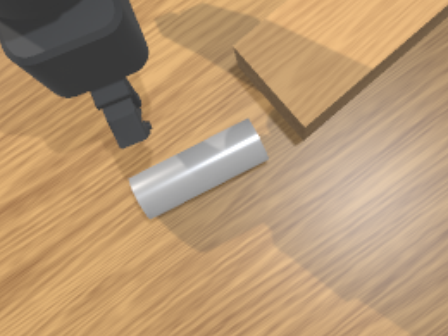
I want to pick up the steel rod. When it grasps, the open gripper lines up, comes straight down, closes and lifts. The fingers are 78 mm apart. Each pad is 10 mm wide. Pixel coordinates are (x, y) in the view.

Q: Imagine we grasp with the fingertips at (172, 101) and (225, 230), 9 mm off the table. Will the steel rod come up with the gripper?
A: Yes.
